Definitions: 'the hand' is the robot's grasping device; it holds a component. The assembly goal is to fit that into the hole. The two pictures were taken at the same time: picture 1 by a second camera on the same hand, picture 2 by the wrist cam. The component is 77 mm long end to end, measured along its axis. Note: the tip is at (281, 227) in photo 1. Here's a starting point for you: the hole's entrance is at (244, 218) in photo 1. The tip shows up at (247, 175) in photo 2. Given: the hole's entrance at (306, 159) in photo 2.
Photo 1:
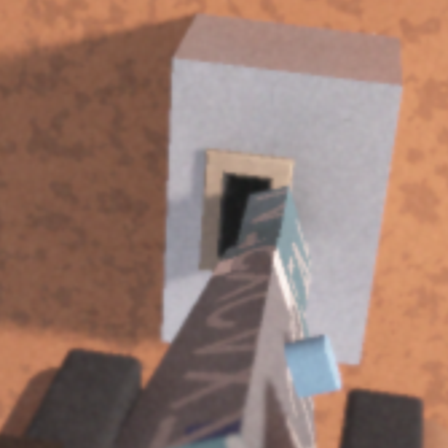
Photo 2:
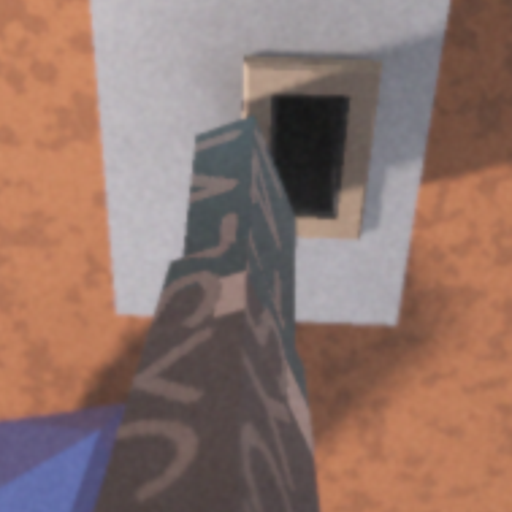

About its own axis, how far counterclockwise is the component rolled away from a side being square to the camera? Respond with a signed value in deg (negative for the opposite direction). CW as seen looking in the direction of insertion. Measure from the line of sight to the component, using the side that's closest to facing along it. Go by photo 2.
+23.3

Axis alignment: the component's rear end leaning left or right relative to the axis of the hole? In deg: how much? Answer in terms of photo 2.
0.0°

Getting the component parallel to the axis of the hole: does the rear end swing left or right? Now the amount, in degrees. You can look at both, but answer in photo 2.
0.0°

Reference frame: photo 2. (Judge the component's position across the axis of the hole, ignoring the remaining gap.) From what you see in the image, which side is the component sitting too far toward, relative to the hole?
The left

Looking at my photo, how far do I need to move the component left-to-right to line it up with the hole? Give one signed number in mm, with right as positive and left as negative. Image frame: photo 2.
+6 mm

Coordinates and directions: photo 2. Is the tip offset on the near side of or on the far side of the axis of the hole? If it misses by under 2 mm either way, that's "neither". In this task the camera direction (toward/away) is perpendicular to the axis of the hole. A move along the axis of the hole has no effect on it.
neither

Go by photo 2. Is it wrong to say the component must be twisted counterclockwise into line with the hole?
Yes

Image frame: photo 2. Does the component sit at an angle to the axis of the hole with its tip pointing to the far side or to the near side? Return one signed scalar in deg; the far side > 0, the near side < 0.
0.0
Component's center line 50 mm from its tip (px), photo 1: (248, 410)
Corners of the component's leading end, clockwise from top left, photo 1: (251, 195), (288, 185), (310, 257), (274, 266)
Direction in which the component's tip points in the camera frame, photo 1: [0.07, -0.57, 0.82]
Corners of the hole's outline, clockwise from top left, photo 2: (277, 98), (343, 101), (332, 214), (271, 212)
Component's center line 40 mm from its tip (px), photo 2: (231, 477)
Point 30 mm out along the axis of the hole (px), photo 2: (306, 364)
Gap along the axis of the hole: 0.002 m
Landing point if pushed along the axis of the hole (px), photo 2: (248, 161)
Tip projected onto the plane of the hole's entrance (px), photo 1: (282, 220)

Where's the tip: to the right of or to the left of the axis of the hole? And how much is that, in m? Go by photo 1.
Right, 0.006 m

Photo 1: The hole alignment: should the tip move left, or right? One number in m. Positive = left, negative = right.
+0.006
